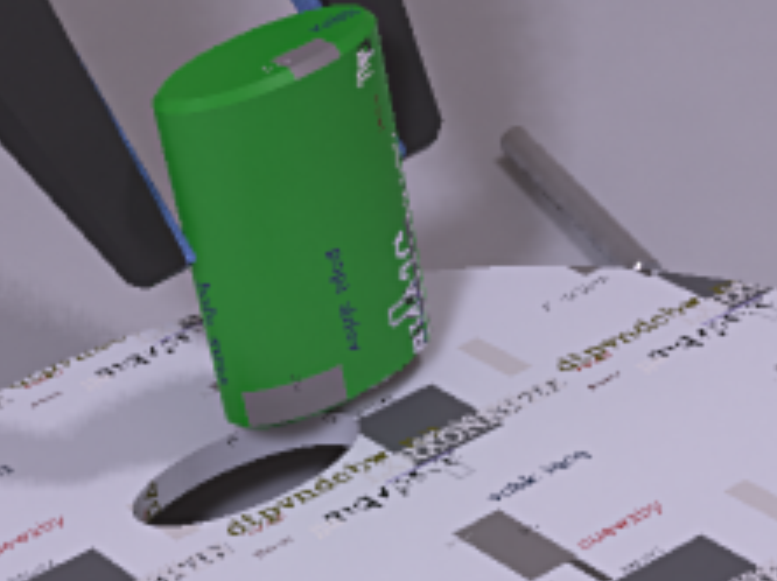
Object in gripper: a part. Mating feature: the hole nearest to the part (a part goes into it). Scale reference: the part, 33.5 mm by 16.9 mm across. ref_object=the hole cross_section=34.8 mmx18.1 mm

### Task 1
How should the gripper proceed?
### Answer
Tilt the part's upper end 3° to the right, pivoting on its leading end. Move the part 13 mm to the left and 16 mm nearer to the camera. Then guide it straight in.
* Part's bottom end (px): [330, 377]
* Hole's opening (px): [247, 468]
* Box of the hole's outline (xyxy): [133, 412, 358, 526]
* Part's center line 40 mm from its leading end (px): [275, 109]
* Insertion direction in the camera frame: [0.11, 0.79, 0.60]
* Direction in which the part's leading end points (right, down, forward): [0.16, 0.78, 0.60]
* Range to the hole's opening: 39.1 cm
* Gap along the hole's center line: 3 mm
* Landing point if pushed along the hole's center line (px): [333, 393]
